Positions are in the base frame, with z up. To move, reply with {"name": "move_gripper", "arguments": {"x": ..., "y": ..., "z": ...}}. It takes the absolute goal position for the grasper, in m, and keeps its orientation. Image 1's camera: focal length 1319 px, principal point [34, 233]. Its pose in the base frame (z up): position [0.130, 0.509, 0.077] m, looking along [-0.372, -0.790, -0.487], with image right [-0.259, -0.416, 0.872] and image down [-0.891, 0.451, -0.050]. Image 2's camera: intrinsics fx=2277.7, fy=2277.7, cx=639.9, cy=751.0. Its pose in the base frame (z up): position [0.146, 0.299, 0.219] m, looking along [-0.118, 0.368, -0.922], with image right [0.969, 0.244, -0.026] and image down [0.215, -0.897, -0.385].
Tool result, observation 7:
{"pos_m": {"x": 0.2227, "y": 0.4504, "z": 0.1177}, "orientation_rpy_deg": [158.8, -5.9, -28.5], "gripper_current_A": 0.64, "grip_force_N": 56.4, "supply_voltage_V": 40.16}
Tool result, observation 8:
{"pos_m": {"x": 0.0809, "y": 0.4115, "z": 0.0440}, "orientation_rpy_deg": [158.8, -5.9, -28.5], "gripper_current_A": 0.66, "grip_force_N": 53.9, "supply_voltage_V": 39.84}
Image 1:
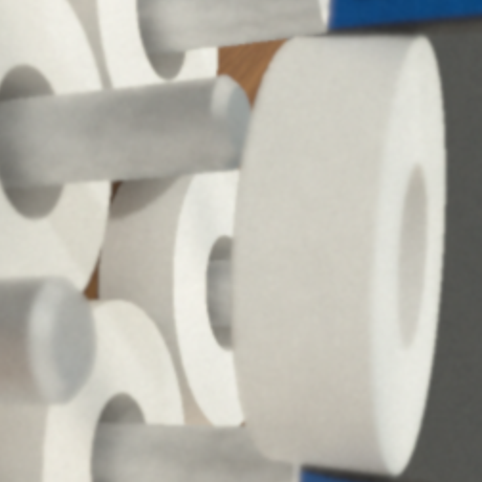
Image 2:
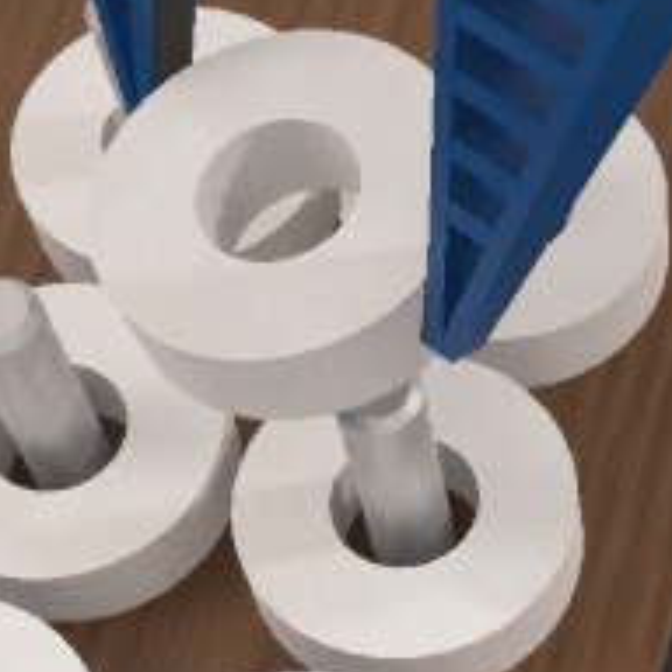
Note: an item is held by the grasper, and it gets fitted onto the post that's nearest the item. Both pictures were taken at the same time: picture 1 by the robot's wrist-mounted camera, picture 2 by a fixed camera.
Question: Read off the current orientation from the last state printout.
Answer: [158.8, -5.9, -28.5]
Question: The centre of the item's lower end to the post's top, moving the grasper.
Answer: {"name": "move_gripper", "arguments": {"x": 0.0893, "y": 0.4023, "z": 0.0385}}
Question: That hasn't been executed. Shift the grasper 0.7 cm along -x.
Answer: {"name": "move_gripper", "arguments": {"x": 0.0739, "y": 0.4115, "z": 0.0440}}
